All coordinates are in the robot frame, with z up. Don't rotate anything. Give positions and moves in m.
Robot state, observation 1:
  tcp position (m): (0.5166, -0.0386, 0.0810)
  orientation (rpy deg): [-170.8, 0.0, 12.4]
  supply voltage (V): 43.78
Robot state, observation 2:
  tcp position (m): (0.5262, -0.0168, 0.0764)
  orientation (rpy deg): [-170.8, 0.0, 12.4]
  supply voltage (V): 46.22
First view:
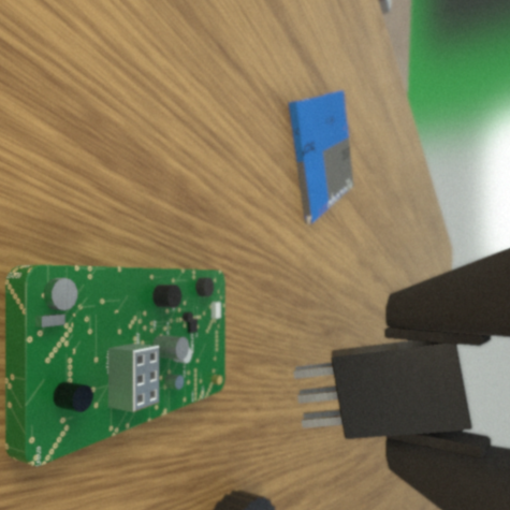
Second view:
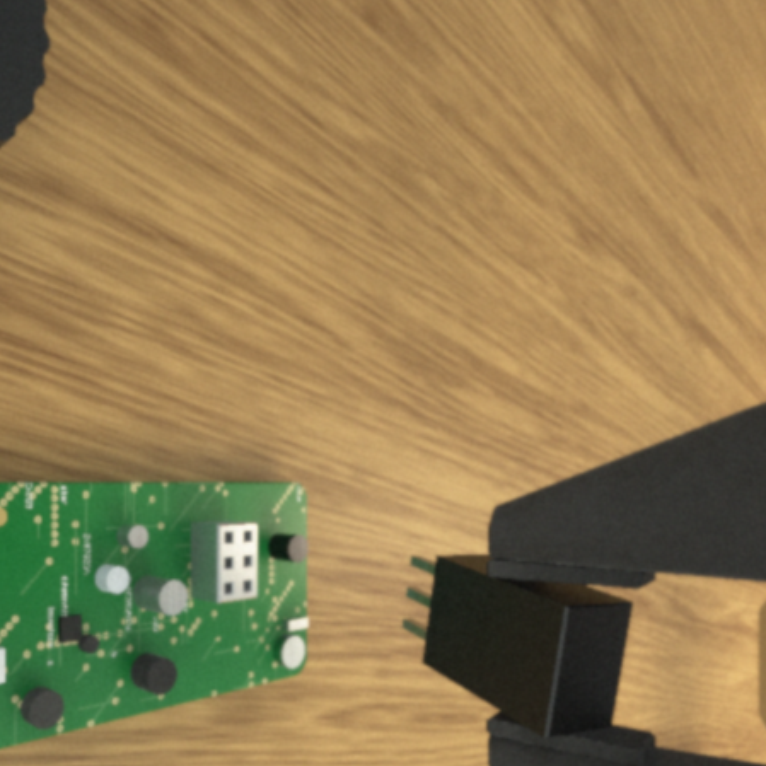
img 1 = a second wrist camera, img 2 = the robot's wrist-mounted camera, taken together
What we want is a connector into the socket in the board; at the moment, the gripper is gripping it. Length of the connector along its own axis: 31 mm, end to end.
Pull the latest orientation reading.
[-170.8, 0.0, 12.4]

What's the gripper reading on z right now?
0.0764 m

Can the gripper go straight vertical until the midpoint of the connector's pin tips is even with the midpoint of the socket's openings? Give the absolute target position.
(0.5262, -0.0168, 0.0338)
